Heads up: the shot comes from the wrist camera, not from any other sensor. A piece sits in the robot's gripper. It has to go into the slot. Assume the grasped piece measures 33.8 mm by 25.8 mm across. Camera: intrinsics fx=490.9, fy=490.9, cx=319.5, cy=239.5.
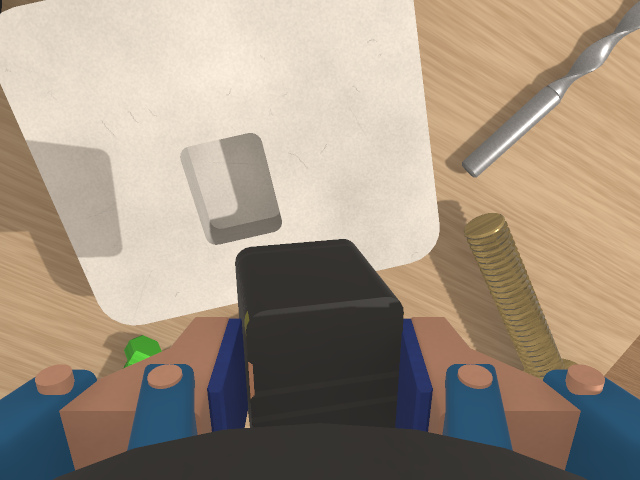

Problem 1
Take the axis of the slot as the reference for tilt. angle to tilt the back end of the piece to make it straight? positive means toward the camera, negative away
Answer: -2°
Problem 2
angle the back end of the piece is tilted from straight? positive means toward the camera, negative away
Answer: +2°
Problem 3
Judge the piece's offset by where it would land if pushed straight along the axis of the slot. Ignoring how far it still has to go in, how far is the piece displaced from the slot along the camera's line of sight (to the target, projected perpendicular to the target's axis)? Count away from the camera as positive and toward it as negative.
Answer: +8 mm
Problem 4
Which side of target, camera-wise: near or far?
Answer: Far.
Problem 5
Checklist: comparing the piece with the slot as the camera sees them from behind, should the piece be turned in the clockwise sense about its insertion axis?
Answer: No
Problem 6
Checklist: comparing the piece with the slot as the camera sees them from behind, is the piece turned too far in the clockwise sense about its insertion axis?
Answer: Yes
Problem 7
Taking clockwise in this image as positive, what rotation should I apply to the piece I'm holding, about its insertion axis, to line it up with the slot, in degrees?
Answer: -12°
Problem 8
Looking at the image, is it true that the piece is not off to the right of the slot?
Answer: No
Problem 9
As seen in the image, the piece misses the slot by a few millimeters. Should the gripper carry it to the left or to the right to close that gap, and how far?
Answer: To the left, 18 mm
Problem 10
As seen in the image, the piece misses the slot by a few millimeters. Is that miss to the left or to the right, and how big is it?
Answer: To the right, 18 mm
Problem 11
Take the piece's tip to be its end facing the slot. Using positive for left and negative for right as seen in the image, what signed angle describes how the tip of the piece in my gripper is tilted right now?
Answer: 7°
